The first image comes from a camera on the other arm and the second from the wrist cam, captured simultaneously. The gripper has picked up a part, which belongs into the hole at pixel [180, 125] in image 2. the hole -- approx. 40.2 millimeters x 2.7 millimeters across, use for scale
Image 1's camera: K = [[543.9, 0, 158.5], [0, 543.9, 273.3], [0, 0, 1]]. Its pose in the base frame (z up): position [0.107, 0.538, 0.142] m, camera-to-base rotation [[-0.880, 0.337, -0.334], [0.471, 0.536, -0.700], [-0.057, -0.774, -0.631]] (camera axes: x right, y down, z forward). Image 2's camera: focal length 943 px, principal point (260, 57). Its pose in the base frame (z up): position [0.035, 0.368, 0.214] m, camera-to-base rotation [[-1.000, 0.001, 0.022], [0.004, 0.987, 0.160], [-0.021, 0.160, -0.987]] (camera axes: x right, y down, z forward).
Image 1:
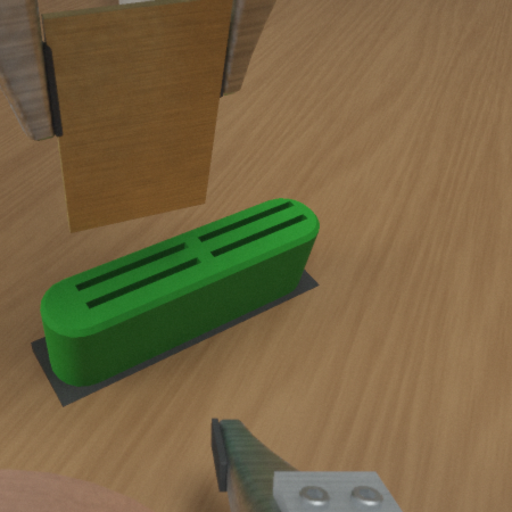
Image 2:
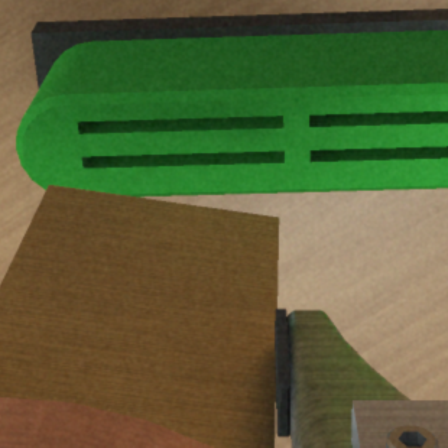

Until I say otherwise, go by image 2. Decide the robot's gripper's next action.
Turn the part 10.5 degrees counterclockwise, as seen from its tail end. Shift the part 0.34 cm to the near side. Then guide it straight in.
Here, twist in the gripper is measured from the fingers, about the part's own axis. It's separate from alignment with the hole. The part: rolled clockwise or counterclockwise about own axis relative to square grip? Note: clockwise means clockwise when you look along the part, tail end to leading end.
clockwise
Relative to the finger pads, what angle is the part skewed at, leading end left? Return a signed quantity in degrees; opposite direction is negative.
-1.7
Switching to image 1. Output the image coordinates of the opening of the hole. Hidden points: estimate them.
(134, 265)
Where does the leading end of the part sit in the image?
(138, 215)
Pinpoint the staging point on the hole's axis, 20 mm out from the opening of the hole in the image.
(135, 220)
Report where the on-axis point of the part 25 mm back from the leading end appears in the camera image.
(139, 143)
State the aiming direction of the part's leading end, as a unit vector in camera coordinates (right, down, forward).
[-0.04, 0.64, 0.77]
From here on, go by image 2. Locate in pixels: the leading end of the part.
(164, 205)
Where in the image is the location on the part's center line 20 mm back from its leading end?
(147, 273)
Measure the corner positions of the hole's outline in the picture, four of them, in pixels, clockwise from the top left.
(77, 121), (283, 115), (283, 128), (78, 134)
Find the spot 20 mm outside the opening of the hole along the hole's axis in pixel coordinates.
(170, 174)
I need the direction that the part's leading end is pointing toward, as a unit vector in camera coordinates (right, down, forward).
[0.03, -0.37, 0.93]
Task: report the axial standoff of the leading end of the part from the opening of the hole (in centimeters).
2.52
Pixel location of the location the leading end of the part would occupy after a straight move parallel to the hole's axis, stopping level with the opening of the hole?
(177, 140)
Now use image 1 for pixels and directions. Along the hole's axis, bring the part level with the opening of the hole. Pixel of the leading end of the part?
(137, 273)
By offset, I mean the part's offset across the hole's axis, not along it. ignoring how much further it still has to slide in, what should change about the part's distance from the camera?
make it farther
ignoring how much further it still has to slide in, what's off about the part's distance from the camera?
it's too close
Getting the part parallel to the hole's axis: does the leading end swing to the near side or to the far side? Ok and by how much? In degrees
0.4 degrees to the near side
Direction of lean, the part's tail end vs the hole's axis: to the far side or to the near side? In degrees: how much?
0.4 degrees to the near side
